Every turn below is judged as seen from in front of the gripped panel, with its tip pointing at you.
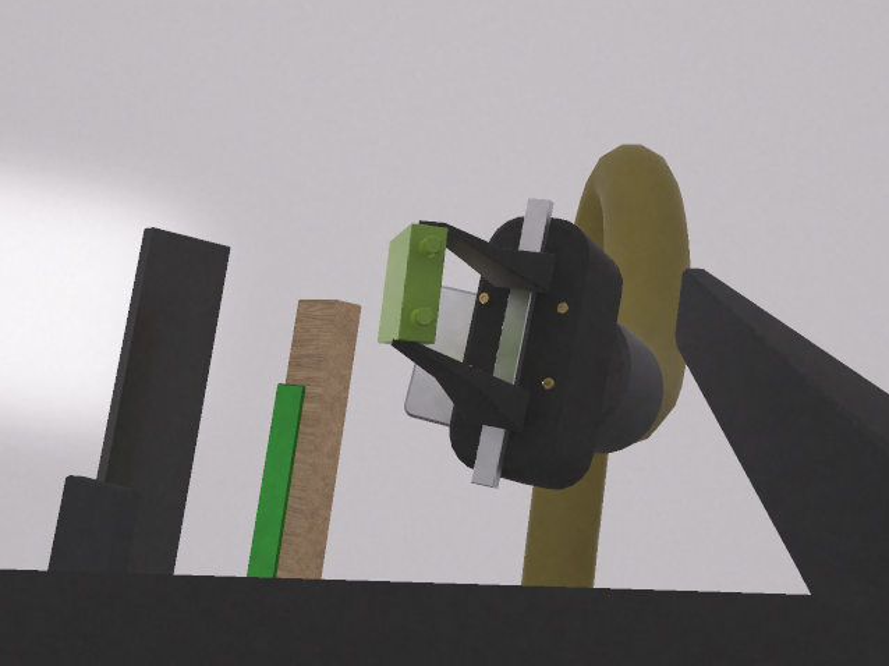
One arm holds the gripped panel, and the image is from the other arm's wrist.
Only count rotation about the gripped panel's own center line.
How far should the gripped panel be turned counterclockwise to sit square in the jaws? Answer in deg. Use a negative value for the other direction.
-6.4
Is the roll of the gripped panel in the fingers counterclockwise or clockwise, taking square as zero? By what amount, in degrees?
counterclockwise, 6.4°
